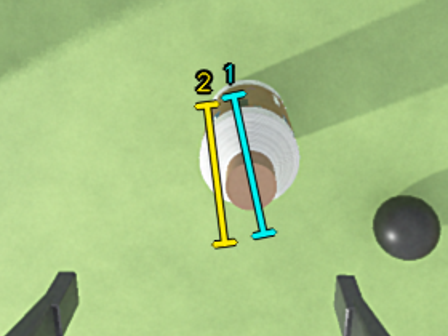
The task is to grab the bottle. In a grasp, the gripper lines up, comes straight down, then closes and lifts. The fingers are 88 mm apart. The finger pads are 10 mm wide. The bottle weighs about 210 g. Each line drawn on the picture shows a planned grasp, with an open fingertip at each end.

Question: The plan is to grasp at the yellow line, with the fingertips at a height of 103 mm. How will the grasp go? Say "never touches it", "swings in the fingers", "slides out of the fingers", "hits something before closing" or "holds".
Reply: slides out of the fingers
